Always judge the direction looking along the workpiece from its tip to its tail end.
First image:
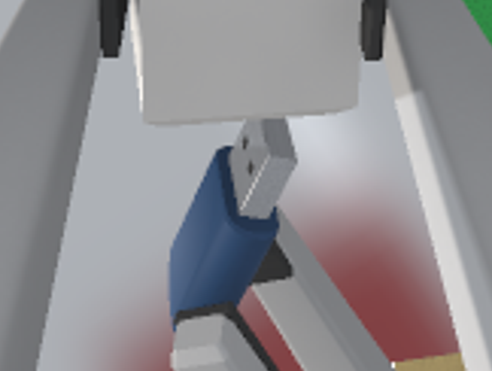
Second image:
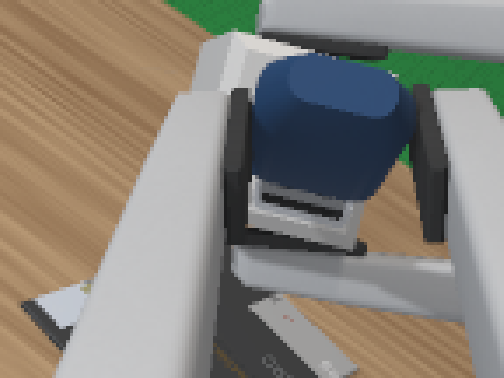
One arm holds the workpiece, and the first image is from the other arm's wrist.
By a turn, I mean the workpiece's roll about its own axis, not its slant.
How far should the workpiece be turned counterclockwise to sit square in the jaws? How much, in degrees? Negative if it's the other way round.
-13
